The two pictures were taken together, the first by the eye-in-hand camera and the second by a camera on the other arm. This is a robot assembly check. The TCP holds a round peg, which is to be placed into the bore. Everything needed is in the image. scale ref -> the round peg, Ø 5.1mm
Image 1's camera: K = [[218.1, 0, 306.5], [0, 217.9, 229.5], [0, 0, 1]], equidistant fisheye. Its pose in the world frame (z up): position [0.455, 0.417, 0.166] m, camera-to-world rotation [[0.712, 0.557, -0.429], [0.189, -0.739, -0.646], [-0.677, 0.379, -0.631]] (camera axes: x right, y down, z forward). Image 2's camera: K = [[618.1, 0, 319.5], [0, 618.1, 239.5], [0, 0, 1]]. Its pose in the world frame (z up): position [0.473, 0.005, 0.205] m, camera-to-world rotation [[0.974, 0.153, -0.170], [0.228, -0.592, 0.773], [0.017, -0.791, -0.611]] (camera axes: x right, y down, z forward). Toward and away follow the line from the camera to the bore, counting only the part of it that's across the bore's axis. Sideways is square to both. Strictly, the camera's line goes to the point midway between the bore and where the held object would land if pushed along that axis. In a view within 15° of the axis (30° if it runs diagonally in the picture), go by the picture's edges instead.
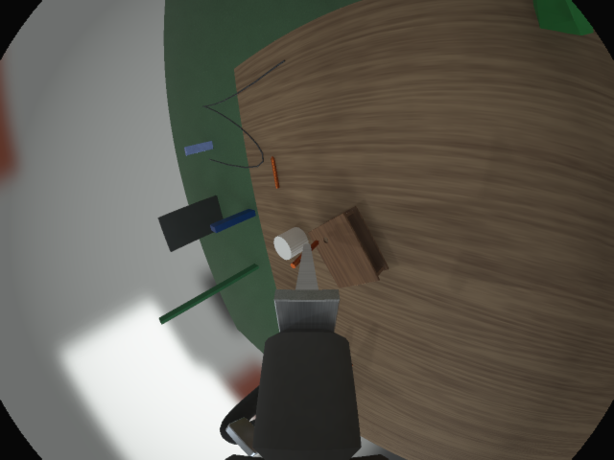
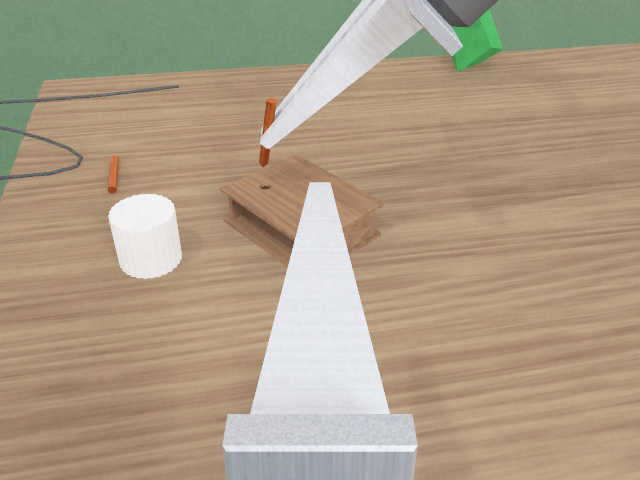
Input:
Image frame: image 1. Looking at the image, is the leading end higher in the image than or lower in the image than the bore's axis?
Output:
Higher
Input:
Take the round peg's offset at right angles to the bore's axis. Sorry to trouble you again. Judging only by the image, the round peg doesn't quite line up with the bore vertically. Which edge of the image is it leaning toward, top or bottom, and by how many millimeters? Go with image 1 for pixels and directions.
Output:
Top, 3 mm
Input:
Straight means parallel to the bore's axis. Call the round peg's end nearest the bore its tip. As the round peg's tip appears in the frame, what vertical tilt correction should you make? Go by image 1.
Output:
Tip tilted down
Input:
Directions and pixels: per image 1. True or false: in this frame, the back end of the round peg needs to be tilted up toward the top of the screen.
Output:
True
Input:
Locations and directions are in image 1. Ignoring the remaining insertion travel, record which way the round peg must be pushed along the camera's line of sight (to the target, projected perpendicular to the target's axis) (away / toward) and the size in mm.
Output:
Away, 2 mm
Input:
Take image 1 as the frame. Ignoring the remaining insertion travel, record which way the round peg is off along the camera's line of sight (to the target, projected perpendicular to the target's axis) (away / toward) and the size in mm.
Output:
Toward, 2 mm
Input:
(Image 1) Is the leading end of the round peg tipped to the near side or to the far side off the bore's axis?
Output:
Far side
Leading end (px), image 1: [318, 240]
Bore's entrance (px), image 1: [325, 240]
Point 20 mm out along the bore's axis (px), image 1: [312, 249]
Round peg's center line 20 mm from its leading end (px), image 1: [306, 252]
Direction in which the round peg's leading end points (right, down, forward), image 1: [0.56, -0.49, 0.67]
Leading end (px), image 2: [263, 166]
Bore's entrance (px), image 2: [265, 186]
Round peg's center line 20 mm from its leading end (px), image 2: [267, 135]
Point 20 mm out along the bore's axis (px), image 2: [263, 153]
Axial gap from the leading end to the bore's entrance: 10 mm
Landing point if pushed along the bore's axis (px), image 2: [263, 182]
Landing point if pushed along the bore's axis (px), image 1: [324, 236]
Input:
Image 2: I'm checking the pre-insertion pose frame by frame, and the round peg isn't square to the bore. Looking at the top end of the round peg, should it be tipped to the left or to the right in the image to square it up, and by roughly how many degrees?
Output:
To the left, about 8.2°
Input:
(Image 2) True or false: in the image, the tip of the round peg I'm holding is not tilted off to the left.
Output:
False
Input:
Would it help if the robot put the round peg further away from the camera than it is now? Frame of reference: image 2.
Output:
No
